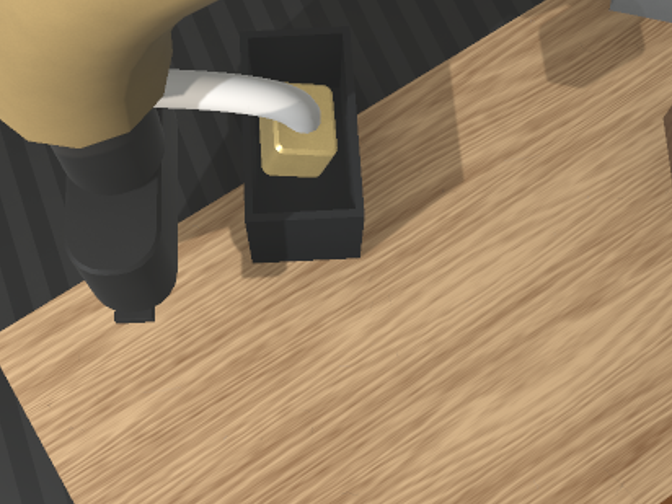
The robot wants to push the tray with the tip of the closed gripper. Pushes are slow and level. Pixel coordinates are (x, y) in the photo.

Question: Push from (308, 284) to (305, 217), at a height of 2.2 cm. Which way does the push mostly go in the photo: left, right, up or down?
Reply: up

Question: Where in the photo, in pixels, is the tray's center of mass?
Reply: (300, 149)

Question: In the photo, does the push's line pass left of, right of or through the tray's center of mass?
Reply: Through it

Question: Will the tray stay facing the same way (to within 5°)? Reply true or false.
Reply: true
